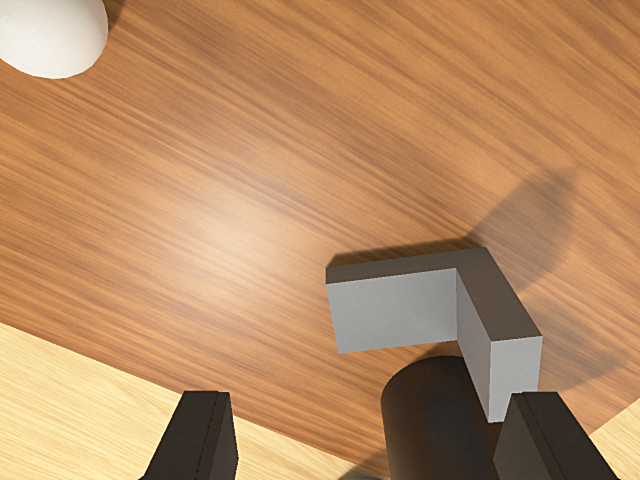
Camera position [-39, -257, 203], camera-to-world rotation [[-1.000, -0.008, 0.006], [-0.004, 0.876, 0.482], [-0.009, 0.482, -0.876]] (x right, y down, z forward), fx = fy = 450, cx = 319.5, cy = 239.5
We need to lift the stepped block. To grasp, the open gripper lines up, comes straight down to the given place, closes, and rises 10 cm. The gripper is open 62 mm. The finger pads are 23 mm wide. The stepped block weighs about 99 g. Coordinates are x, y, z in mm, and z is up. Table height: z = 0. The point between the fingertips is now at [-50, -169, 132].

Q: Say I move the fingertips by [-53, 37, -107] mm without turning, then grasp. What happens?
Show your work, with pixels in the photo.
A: Open fingertips: [390, 290] and [519, 290]
Their height above the table: 25 mm
Way in: clear.
The fingers overlap it by 44 mm from their tips.
Width at the pads: 22 mm
Once gripped, the pads press on it head-on.
Weight: about 99 g
Center of mass: [443, 316], 24 mm horizontally from the middle of where it's gripped
The pads can hold that.
Answer: It's held firmly, and lifts cleanly.

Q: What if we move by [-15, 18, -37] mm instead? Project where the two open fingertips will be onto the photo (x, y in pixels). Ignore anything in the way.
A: [306, 368] and [498, 368]

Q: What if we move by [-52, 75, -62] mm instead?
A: [394, 422] and [537, 422]

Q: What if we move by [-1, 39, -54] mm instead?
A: [271, 375] and [434, 375]

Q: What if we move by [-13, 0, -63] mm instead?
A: [300, 276] and [475, 276]

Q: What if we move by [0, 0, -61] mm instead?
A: [264, 280] and [441, 280]

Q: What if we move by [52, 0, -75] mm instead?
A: [131, 258] and [294, 258]
